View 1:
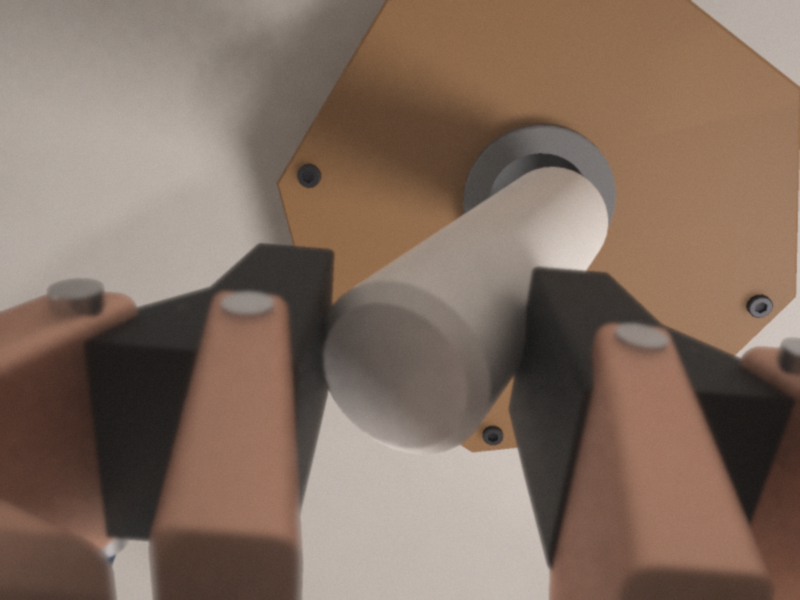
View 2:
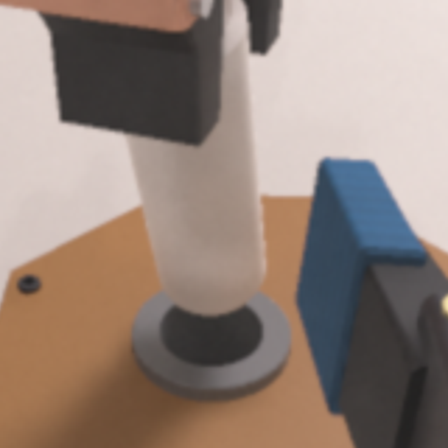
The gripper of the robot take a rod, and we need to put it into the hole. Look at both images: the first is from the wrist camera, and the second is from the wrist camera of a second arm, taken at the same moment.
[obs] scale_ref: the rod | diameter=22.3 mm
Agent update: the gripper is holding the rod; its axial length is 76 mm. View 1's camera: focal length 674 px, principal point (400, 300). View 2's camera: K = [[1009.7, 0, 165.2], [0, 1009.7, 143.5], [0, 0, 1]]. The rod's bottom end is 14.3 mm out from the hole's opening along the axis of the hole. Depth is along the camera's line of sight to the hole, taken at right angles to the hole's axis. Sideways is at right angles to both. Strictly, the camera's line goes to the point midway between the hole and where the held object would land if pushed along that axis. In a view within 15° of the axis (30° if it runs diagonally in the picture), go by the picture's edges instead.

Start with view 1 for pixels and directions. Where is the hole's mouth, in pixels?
(538, 202)

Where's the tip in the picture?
(554, 219)

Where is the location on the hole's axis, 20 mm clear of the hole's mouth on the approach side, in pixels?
(547, 228)

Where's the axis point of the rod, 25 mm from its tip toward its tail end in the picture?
(519, 253)

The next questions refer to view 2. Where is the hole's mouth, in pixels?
(211, 329)

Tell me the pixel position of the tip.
(212, 271)

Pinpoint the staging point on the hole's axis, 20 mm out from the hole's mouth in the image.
(212, 256)

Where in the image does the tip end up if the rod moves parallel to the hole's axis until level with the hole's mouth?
(211, 323)

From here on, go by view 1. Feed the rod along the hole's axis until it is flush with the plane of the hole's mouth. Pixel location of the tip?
(547, 201)

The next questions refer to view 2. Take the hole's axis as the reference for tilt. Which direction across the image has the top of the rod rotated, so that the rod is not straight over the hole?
Left

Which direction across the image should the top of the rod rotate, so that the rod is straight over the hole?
Right

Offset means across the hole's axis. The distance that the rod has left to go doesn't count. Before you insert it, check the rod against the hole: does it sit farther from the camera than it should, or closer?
Farther

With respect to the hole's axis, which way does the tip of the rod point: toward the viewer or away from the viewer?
Away
